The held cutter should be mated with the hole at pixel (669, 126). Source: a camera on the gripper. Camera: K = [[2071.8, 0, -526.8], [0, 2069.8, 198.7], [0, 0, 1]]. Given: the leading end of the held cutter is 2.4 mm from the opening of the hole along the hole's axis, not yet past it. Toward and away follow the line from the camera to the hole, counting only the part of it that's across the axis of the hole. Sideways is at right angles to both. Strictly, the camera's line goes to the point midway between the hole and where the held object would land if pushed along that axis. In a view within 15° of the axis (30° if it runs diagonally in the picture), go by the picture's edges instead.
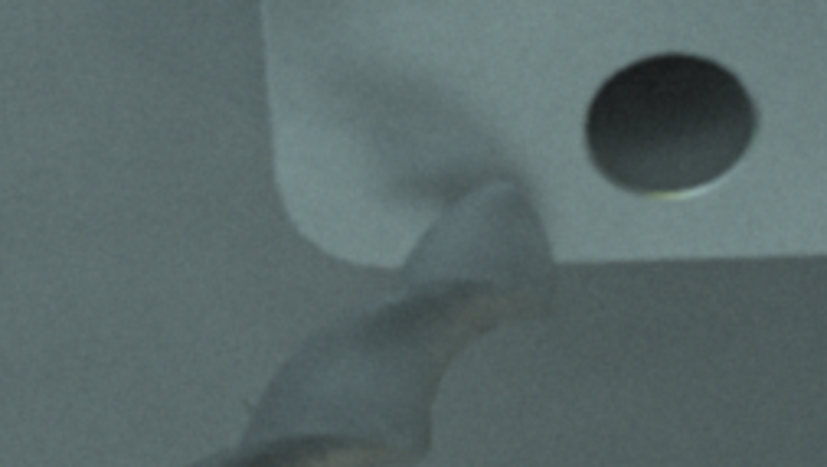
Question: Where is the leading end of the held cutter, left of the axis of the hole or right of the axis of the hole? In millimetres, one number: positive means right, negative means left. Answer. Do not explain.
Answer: -14

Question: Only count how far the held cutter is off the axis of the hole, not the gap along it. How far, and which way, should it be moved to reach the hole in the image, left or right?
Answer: 14 mm right

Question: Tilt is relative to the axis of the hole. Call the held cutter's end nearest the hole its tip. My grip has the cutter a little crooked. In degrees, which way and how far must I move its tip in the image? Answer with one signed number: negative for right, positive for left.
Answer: 19°

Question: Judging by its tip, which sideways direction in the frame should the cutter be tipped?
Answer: Left

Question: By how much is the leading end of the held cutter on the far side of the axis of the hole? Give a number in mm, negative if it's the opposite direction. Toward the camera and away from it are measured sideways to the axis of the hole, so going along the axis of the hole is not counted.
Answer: 7

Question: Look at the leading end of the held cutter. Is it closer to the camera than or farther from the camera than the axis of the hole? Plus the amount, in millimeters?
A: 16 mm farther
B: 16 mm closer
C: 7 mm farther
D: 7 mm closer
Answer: C
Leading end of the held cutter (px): (516, 243)
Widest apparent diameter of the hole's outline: 170 px
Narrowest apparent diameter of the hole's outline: 138 px
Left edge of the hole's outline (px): (587, 143)
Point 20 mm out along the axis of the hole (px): (700, 207)
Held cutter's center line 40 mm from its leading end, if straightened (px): (549, 442)
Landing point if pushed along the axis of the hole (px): (515, 234)
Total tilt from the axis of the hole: 20°
